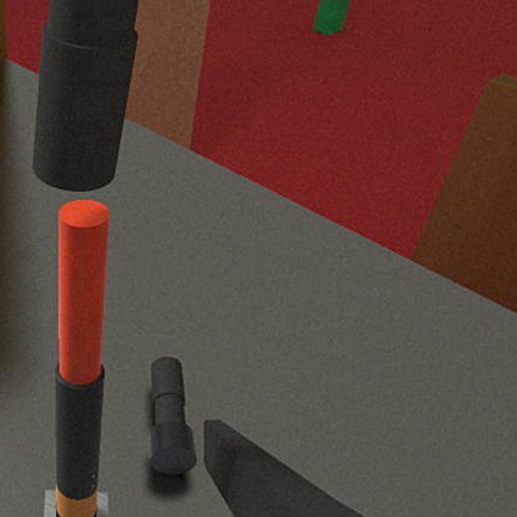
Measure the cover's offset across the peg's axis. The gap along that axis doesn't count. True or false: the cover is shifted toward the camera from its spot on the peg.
True
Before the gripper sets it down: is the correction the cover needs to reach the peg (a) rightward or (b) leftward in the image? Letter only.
a
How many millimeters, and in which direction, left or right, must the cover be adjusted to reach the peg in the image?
2.1 mm, right
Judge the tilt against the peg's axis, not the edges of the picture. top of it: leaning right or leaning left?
right
